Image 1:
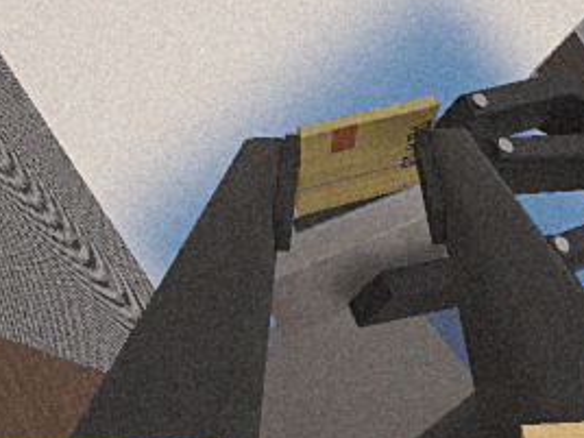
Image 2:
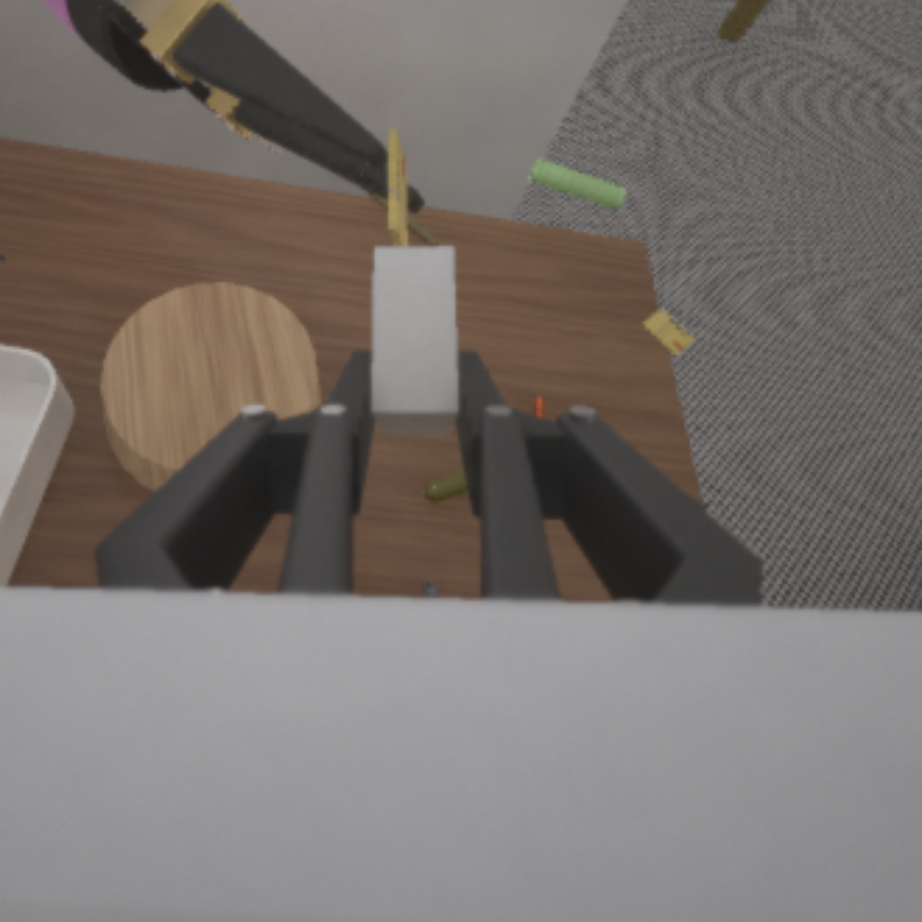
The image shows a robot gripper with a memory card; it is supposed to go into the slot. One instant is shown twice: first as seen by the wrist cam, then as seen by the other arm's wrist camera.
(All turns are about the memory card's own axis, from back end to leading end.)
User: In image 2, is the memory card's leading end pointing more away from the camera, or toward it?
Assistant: Toward

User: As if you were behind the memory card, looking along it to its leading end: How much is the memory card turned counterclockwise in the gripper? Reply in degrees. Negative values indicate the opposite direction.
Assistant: +15

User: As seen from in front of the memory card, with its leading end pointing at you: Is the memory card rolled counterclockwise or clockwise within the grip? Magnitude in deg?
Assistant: Clockwise, 15°

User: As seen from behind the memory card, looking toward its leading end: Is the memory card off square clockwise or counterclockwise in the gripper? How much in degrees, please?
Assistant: Counterclockwise, 15°

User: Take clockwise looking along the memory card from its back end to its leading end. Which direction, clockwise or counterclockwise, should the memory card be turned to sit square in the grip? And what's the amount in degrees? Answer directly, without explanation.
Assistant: Clockwise, 15°
